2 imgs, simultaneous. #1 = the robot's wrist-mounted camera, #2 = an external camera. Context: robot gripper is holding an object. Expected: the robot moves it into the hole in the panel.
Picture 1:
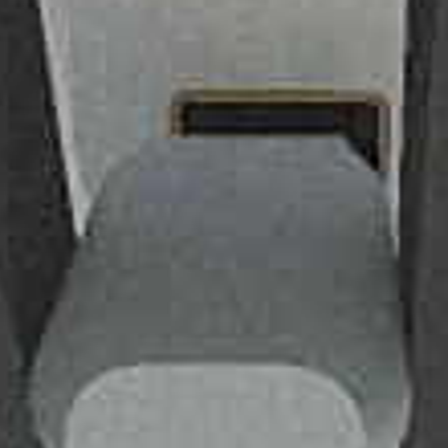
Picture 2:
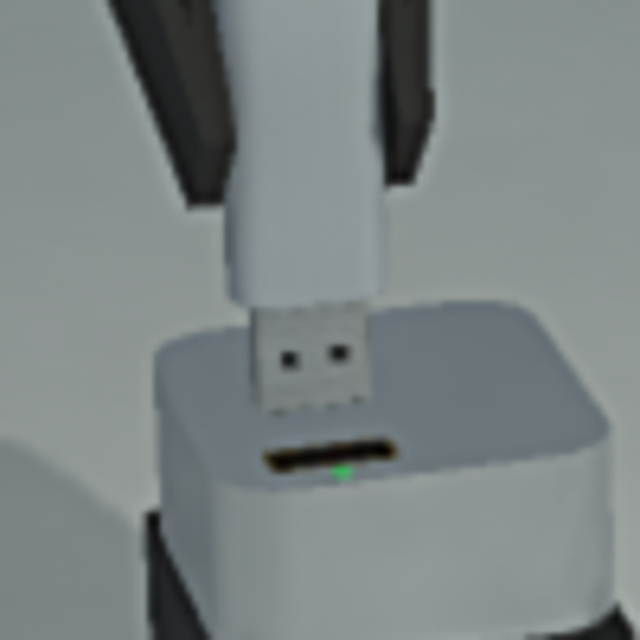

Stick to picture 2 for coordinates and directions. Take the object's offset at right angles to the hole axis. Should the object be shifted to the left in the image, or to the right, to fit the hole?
It should be shifted to the right.
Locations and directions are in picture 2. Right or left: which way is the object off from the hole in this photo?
It's off to the left.
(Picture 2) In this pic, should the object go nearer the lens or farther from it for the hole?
Farther
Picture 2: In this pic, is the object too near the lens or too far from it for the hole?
Too near
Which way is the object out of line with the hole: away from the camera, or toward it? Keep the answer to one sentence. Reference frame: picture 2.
It is out of line toward the camera.
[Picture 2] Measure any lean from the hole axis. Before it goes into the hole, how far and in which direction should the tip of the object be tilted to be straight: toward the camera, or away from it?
2° away from the camera
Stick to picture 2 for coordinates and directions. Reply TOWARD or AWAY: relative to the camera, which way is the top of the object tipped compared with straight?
AWAY
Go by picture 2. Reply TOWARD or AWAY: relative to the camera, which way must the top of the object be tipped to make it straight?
TOWARD
